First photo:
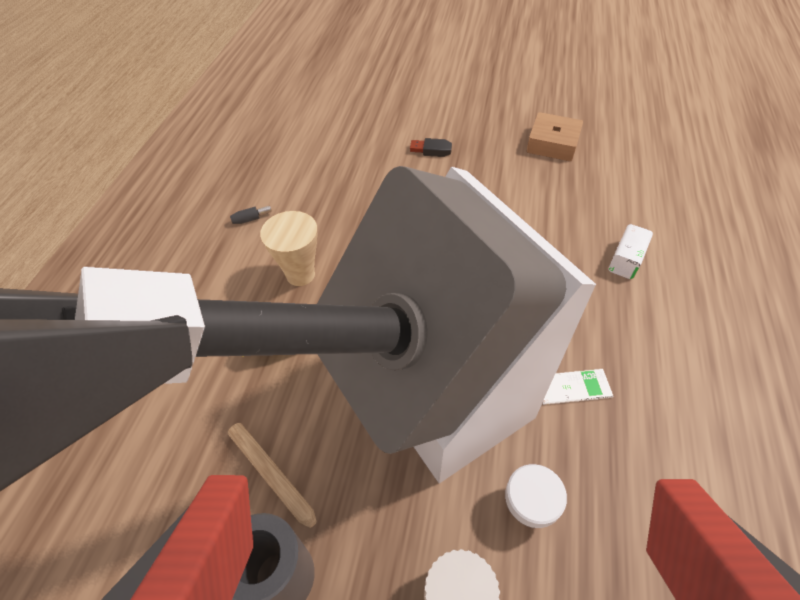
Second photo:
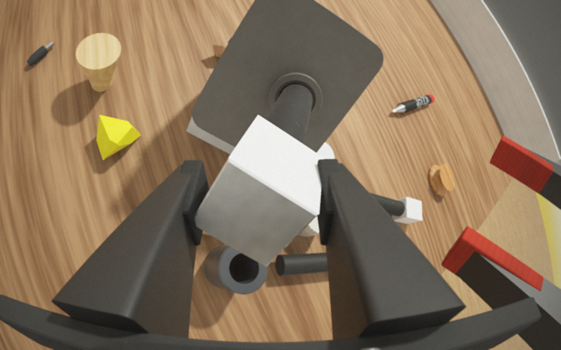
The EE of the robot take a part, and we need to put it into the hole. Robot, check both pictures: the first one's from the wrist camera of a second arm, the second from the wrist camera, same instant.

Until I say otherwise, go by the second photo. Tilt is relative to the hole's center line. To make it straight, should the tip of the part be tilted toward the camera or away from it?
The tip should be tilted 3.5° toward the camera.
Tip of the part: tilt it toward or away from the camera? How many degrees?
Toward, 3.5°
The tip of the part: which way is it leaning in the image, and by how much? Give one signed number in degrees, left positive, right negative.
-9.4°
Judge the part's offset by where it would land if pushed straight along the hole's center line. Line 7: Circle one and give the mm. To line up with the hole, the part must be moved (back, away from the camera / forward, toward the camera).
Back, away from the camera, 0.9 mm
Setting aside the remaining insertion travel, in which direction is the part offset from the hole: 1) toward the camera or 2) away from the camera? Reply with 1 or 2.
1
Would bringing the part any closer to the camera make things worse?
Yes
